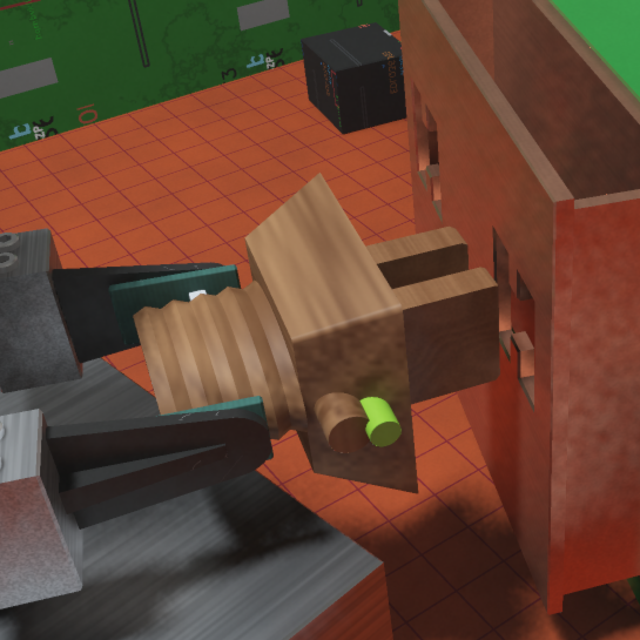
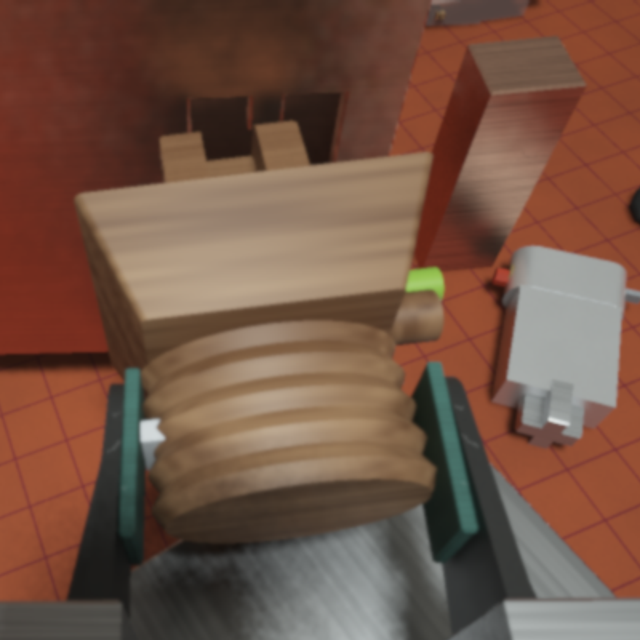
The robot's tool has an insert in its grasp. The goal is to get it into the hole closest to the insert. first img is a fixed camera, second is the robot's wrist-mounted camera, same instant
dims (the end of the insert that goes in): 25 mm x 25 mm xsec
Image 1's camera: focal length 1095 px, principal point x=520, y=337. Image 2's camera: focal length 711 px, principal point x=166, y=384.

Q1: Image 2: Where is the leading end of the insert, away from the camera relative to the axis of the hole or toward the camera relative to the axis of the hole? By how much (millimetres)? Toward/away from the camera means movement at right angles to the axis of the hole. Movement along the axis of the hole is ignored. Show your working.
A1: Image 2: tip at x=226, y=177, hole at x=262, y=158
Image 1: tip at x=477, y=301, hole at x=513, y=318
Let g be the gap along the axis, d the offset away from image 2's camera, and s the offset to the right in image 2
s ≈ -7.5 mm
In image 2 it looks 2.8 mm out along the axis: 0.67 g + 0.74 d + 0.03 s = 2.8
In image 1 it looks 6.9 mm out along the axis: 0.97 g + 0.13 d - 0.19 s = 6.9
Solving: g = 5.8 mm, d = -1.2 mm
=> toward, 1.2 mm
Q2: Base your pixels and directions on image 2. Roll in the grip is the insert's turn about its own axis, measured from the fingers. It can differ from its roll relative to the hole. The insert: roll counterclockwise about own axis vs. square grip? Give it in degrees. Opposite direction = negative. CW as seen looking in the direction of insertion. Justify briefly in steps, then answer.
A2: Across its tip, its midline runs from x=166, y=185 to x=285, y=170
Square in the fingers, that would run from x=166, y=185 to x=285, y=170
So it's rolled about 0°
=> 0
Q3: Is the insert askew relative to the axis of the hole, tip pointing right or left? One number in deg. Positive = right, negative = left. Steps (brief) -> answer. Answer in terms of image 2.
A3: Tip at x=226, y=177
50 mm back along its center line: x=272, y=396
If it were straight, that would be at x=236, y=399
The difference has a component of 36.3 px right
At about 6.25 px/mm, that's 36.3 / 6.25 = 5.8 mm
Its back end leans asin(5.8 / 50) = 7° that way, so its tip points left
=> -7
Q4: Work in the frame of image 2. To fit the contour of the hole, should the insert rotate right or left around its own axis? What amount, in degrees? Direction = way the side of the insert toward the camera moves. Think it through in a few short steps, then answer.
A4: Across its tip, its midline runs from x=166, y=185 to x=285, y=170
Matched to the hole, that would run from x=166, y=185 to x=285, y=170
So it's rolled about 0°
=> 0°
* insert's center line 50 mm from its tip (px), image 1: x=251, y=360
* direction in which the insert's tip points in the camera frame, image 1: [0.91, -0.25, 0.32]
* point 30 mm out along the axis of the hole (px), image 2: x=272, y=275
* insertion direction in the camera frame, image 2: [0.01, -0.86, 0.51]
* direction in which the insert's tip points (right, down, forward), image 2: [-0.11, -0.85, 0.51]
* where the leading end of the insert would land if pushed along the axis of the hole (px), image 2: x=225, y=157
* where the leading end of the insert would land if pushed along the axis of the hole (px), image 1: x=503, y=296
